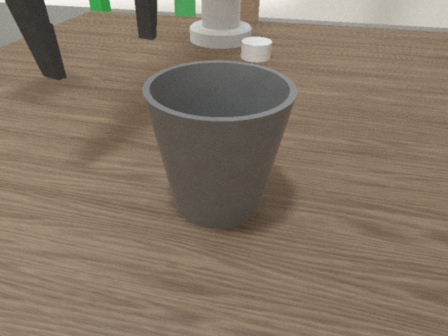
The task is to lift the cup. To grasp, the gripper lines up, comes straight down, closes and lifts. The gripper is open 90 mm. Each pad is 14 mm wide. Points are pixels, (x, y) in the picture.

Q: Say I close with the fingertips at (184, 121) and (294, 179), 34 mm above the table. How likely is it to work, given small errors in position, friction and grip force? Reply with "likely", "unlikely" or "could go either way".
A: likely
